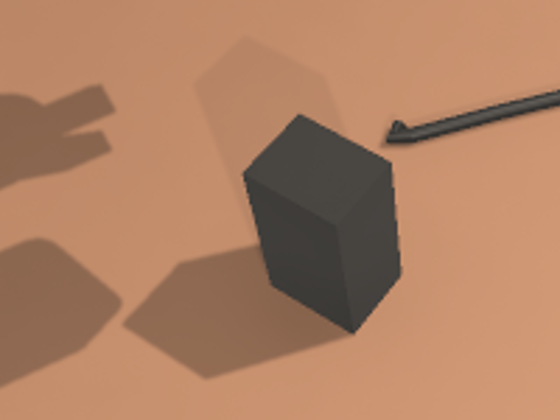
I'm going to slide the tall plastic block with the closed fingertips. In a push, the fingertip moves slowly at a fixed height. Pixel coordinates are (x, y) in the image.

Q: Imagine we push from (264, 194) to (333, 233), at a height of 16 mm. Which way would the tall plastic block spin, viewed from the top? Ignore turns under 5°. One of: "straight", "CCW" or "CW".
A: CW

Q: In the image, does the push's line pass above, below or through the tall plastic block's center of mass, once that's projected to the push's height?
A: Above it

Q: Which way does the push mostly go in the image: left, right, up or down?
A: right
